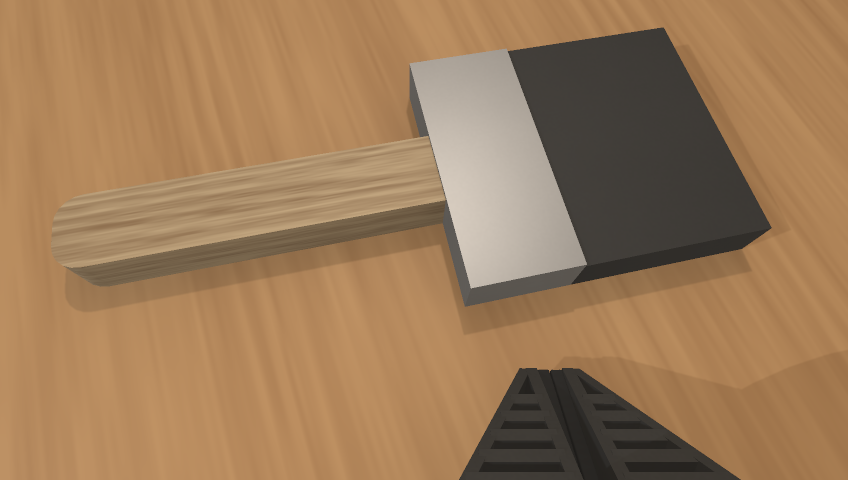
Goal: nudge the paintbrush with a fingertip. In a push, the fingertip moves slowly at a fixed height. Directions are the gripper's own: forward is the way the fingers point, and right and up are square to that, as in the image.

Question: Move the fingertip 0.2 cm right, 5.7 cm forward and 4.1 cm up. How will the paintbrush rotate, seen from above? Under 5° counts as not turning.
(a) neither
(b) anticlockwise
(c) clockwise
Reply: b

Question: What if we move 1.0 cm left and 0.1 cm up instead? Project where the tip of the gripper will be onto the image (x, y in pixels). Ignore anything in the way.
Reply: (499, 375)

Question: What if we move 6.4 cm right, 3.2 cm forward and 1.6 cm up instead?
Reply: (785, 237)
